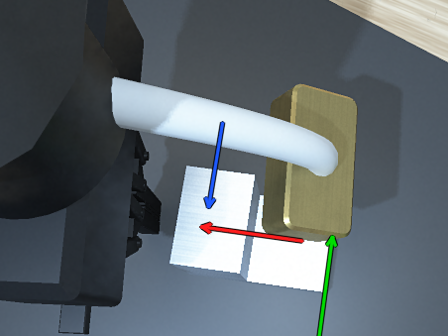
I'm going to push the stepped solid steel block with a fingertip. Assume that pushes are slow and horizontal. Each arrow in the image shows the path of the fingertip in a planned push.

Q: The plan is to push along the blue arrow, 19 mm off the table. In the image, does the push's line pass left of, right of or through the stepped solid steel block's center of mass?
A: Left of it

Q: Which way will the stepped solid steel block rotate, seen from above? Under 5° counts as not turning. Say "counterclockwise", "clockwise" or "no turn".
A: counterclockwise
